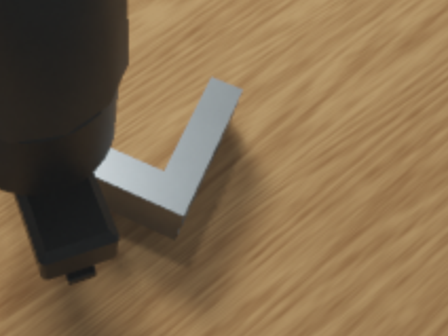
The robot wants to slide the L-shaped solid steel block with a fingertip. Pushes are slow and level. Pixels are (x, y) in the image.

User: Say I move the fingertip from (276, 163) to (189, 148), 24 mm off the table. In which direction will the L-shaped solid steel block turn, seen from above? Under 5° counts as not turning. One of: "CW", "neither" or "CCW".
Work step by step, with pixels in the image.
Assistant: In the image, it goes mostly left.
The center of mass is at (157, 165). Projected to the push's height, it's at (159, 157).
The push's line passes above the center of mass.
Pushing left, above the center of mass, turns it counterclockwise.
Answer: CCW
